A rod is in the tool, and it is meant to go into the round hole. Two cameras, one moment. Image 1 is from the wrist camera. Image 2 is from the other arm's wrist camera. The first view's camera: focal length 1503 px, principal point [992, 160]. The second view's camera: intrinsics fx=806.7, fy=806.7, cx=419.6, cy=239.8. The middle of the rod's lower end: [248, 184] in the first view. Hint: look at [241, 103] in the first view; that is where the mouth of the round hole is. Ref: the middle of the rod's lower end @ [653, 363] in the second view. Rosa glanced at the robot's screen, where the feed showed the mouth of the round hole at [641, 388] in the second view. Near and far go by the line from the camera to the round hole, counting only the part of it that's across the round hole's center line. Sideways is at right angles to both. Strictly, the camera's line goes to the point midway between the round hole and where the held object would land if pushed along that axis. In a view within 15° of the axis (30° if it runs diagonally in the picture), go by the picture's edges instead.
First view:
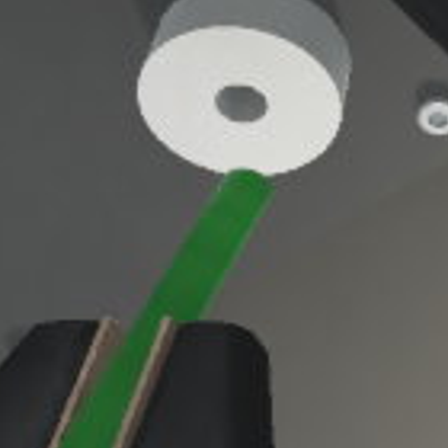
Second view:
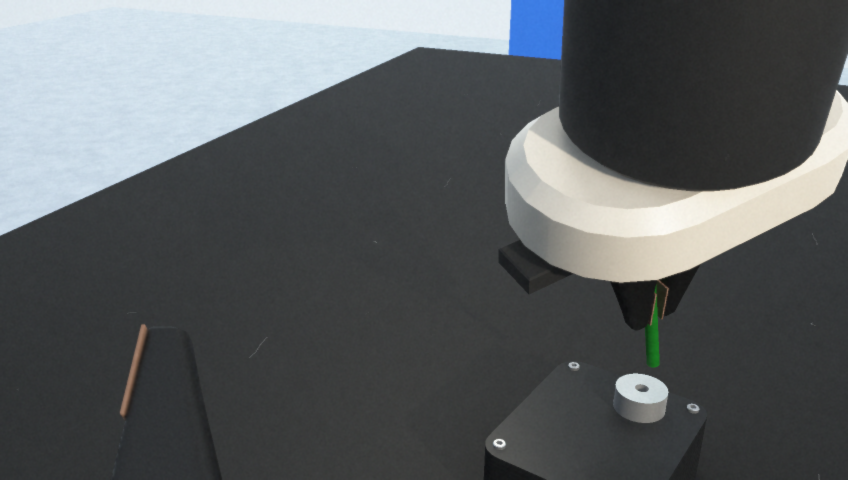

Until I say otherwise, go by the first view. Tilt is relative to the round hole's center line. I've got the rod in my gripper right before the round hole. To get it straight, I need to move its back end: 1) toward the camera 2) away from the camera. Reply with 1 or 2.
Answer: 1
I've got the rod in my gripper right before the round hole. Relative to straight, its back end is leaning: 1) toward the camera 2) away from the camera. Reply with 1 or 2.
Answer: 2
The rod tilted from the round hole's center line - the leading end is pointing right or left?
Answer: right
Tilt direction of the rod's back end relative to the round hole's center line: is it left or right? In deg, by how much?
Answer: left, 10.6 deg
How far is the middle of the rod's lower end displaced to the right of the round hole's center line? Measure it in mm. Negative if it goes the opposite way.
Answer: 2.4
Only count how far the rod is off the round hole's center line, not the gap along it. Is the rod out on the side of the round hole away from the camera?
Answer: Yes
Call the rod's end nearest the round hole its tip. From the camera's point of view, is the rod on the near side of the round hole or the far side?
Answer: The far side.
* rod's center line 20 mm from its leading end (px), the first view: [155, 342]
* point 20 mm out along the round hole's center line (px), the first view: [202, 239]
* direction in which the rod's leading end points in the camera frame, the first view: [0.00, -0.63, 0.77]
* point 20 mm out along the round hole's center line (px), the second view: [648, 338]
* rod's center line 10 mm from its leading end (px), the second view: [652, 340]
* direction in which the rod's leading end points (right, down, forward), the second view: [0.18, 0.85, 0.49]
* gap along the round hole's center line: 10.7 mm
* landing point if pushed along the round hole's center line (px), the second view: [649, 389]
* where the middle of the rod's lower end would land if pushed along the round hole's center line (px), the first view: [266, 116]
